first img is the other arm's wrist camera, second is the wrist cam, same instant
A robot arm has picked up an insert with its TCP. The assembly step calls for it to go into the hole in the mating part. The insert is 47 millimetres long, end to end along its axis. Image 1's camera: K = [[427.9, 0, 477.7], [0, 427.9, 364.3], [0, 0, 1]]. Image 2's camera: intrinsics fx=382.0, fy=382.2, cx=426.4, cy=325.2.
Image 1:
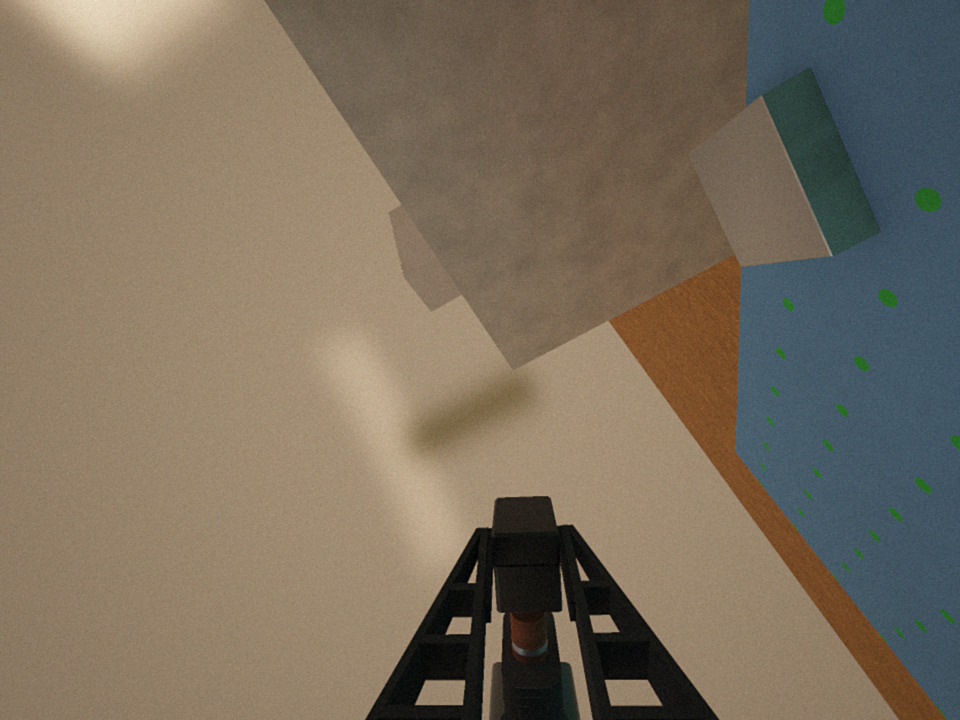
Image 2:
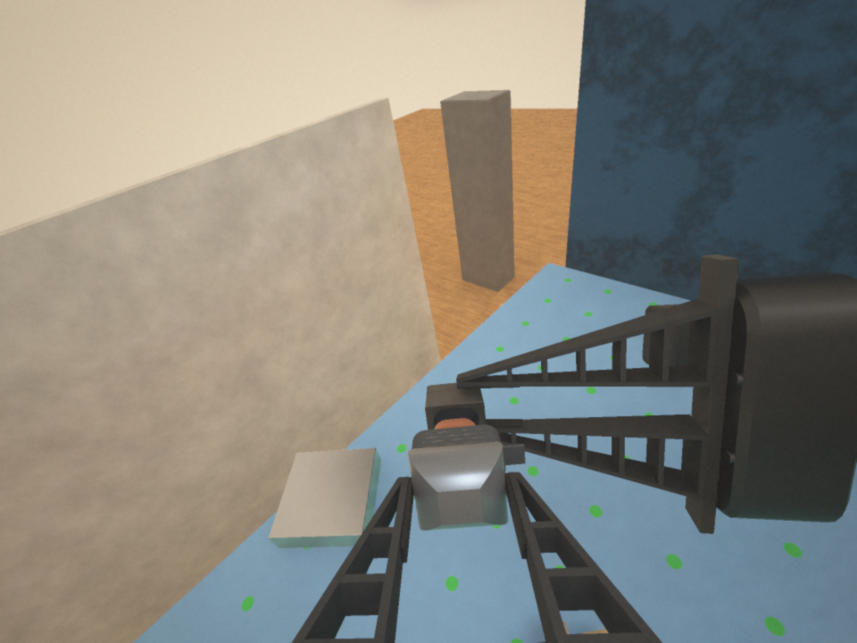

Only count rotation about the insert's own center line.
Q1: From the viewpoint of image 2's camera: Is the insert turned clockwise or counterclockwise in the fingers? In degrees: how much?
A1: Counterclockwise, 3 degrees

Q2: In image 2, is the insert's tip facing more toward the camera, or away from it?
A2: Away
